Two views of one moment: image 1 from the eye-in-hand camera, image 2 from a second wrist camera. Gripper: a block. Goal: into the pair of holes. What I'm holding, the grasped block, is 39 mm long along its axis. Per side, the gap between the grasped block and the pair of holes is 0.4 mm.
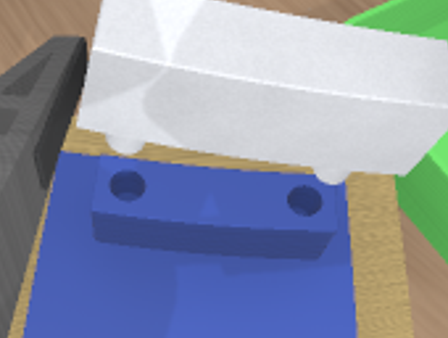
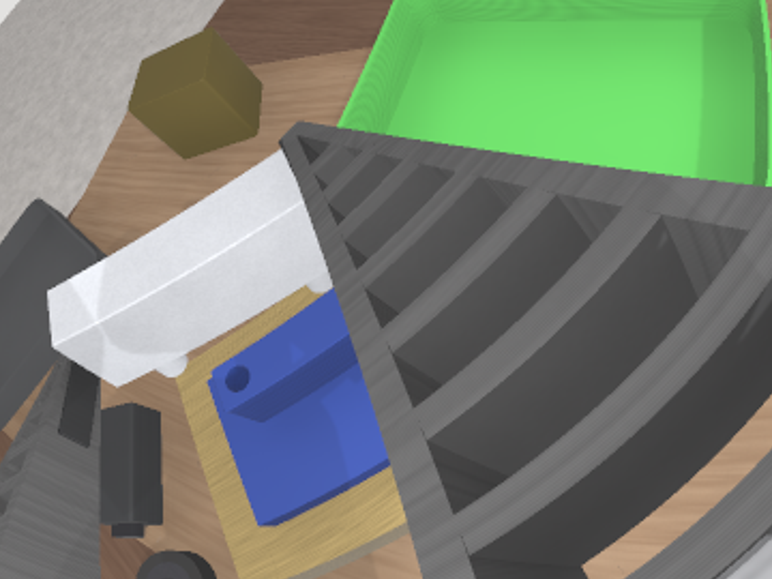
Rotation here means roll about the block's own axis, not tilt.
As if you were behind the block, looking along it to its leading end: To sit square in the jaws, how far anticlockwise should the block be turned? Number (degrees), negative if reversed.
0
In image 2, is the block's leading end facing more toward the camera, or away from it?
away
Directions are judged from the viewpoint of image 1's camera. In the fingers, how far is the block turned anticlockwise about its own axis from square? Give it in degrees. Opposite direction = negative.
0
